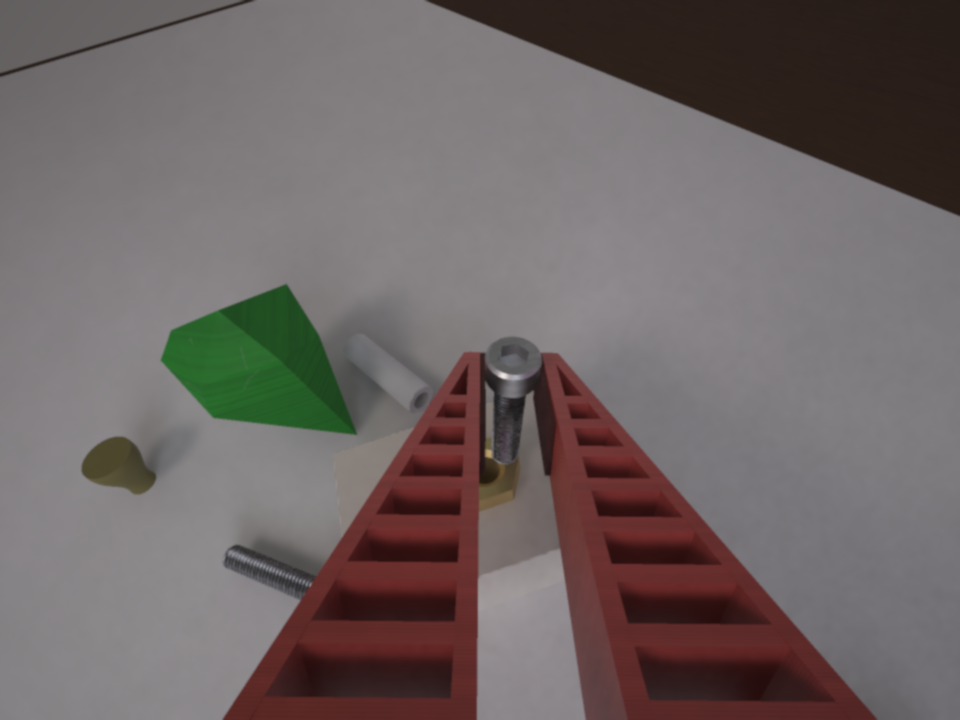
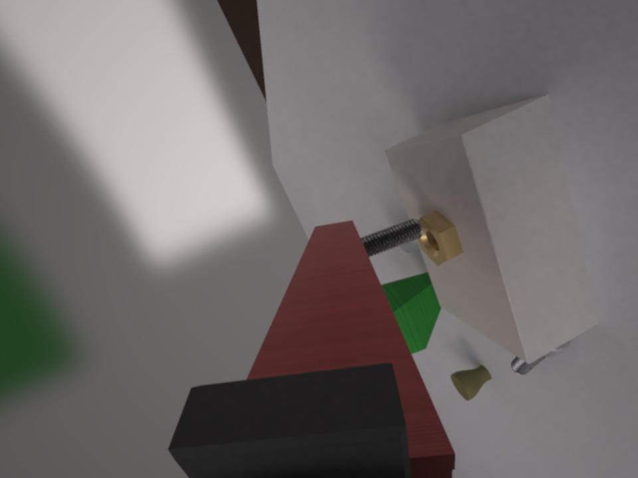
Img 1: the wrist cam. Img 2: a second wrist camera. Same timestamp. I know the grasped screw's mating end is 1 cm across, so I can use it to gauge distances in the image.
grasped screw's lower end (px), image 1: (504, 452)
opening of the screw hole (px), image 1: (484, 467)
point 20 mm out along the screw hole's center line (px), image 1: (477, 439)
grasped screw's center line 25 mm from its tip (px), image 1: (508, 414)
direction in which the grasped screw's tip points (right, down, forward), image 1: [-0.01, 0.63, 0.78]
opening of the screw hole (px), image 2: (429, 242)
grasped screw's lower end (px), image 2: (417, 228)
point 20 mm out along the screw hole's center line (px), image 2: (392, 260)
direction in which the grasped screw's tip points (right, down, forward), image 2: [0.92, -0.33, 0.20]
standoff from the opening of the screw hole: 2.5 mm
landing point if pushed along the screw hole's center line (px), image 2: (421, 225)
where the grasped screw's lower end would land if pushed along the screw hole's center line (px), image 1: (505, 456)

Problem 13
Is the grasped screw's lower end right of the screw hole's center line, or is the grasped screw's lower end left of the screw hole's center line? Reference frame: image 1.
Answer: right

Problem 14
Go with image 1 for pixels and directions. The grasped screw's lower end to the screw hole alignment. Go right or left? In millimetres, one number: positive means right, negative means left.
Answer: -8.1

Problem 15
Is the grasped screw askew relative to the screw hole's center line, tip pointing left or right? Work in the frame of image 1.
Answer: left

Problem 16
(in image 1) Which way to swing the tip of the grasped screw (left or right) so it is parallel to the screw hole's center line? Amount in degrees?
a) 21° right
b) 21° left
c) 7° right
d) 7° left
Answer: c

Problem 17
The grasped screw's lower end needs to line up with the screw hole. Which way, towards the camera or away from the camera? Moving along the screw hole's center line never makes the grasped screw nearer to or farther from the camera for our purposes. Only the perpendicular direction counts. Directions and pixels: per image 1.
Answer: towards

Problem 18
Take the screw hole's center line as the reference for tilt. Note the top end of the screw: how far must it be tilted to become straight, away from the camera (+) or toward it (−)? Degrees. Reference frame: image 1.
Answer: 2°

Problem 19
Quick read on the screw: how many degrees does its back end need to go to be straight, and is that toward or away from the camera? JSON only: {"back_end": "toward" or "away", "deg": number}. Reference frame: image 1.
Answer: {"back_end": "away", "deg": 2}
